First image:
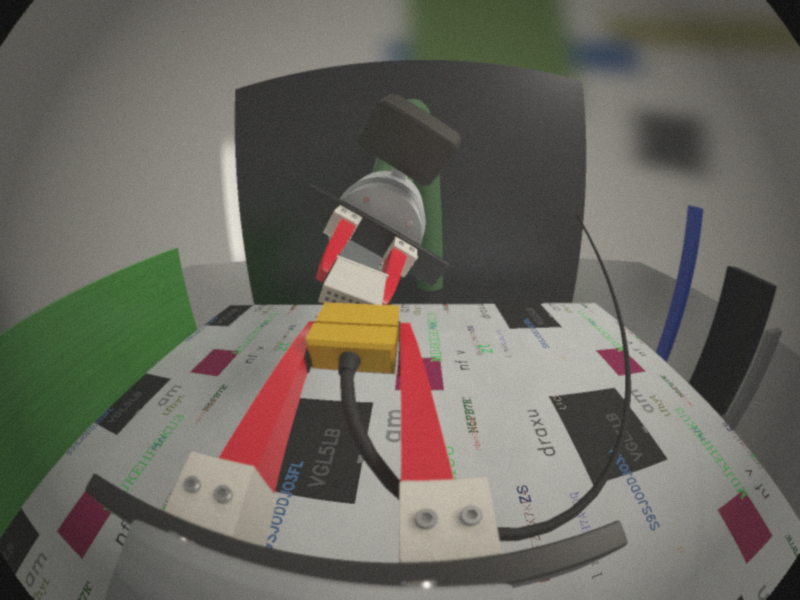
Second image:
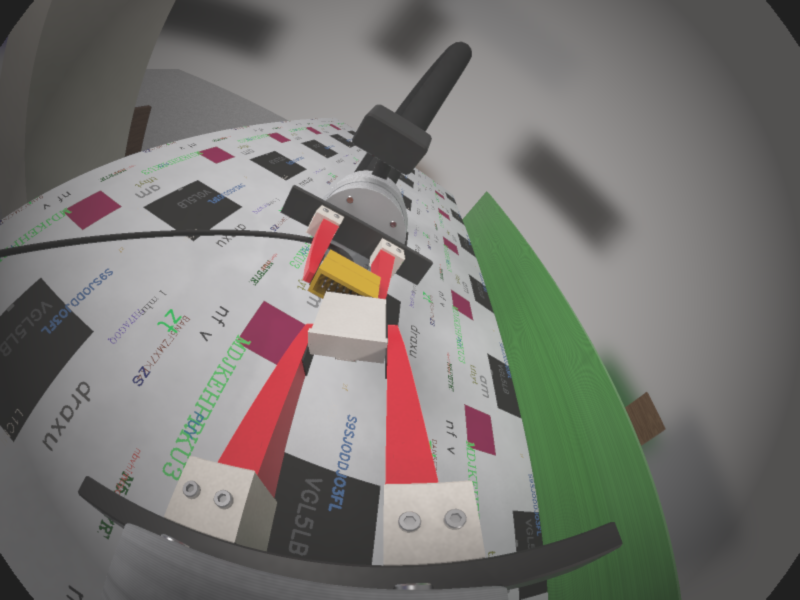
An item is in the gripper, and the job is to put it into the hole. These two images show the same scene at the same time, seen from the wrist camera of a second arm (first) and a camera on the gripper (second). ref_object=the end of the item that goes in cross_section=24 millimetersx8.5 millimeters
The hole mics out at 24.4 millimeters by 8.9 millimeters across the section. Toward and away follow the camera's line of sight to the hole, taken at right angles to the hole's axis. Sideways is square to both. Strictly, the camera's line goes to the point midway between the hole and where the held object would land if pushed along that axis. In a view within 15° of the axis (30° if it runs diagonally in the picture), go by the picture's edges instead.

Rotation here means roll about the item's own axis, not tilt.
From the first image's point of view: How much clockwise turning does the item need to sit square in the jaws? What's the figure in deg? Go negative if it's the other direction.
8.2
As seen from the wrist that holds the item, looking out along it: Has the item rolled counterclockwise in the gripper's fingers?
No
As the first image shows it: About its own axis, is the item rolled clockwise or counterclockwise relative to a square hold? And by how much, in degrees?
Counterclockwise, 8.2 degrees
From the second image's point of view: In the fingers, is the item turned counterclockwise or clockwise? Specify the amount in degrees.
Clockwise, 8.2 degrees
